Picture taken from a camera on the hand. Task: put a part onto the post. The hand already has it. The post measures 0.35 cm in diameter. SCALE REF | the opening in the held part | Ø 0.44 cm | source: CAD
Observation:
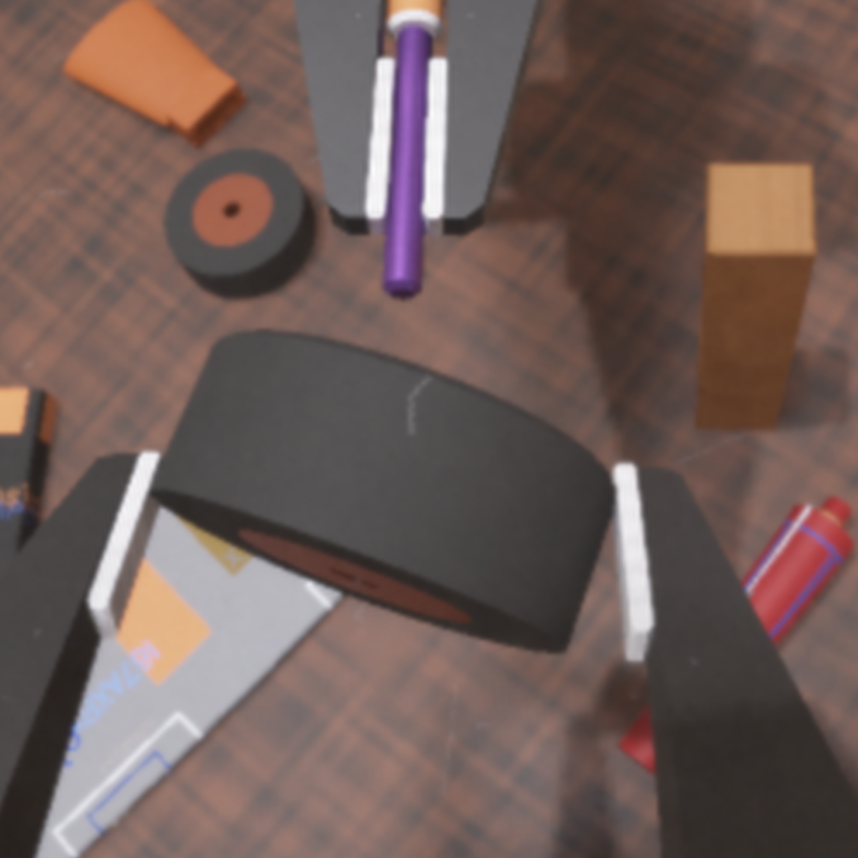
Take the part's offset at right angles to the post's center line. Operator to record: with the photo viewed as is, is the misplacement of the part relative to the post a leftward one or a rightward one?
Rightward

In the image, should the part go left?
Yes

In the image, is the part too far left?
No

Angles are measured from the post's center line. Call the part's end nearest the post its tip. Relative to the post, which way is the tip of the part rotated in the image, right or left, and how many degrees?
Right, 18 degrees

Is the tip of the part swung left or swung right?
It's swung right.

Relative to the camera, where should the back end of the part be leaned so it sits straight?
Toward the camera

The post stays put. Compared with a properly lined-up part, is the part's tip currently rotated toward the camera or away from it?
The tip is rotated 5° toward the camera.

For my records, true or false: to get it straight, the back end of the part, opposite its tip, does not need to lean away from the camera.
True
